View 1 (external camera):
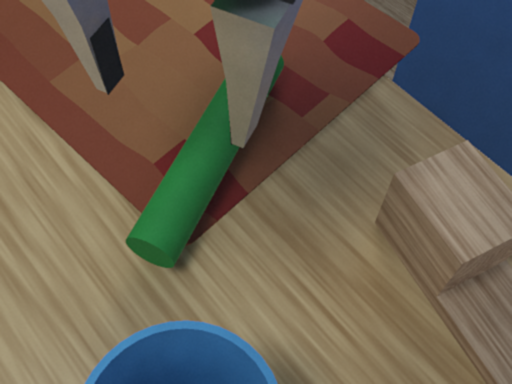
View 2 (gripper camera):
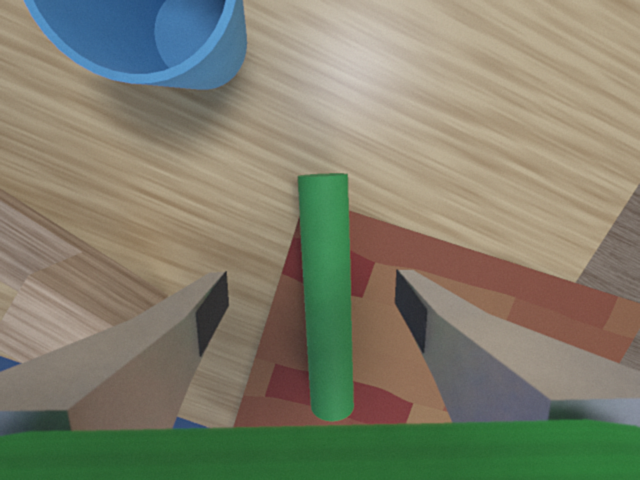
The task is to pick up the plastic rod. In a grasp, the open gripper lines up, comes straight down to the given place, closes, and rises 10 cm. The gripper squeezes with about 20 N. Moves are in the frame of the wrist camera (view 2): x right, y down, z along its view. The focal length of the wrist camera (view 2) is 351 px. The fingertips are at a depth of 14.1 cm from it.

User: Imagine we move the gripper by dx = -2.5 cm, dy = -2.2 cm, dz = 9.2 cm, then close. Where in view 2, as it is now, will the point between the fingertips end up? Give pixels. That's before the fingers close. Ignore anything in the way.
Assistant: (277, 234)

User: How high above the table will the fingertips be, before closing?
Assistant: 1.7 cm

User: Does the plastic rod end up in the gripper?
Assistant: No
